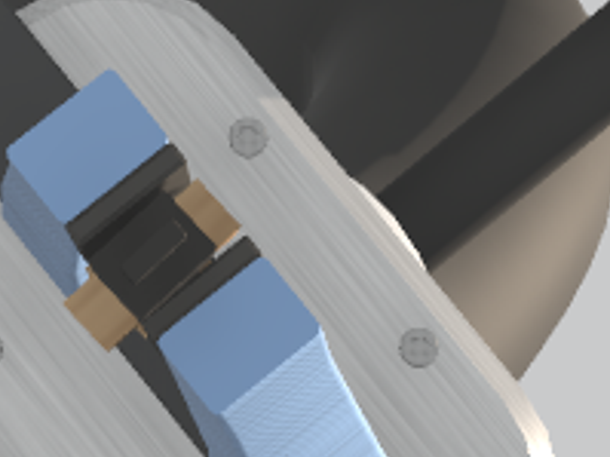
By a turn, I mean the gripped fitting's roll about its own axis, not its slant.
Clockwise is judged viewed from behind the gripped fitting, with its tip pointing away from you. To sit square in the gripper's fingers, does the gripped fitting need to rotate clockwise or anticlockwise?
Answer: Anticlockwise
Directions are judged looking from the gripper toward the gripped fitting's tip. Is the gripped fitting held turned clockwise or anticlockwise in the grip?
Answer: Clockwise
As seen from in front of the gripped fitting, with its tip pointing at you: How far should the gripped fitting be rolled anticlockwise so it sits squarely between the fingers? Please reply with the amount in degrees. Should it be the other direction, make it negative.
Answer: -4.3
